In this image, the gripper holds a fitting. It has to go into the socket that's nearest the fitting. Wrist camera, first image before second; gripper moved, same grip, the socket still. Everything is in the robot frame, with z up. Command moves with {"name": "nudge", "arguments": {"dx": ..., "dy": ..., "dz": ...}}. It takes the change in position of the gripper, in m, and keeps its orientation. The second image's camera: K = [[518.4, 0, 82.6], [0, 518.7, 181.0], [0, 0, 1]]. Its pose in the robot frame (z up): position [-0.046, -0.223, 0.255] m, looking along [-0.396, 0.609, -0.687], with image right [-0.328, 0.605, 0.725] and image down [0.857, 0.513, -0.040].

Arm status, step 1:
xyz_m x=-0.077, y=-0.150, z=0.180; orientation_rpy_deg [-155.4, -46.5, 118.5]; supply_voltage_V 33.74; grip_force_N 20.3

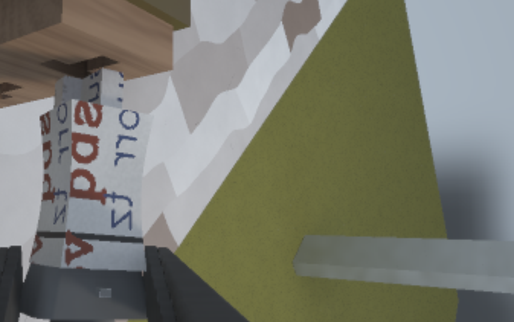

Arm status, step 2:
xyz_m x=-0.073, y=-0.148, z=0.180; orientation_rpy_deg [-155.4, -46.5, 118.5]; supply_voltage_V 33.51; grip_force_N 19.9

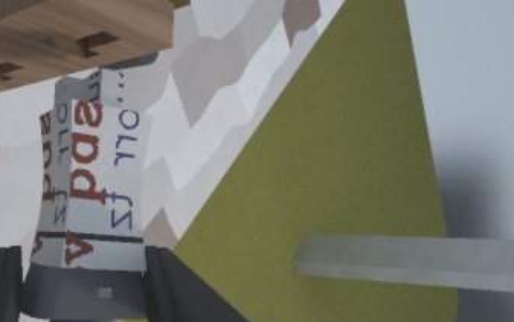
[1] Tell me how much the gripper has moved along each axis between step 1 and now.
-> x=0.004, y=0.002, z=0.000
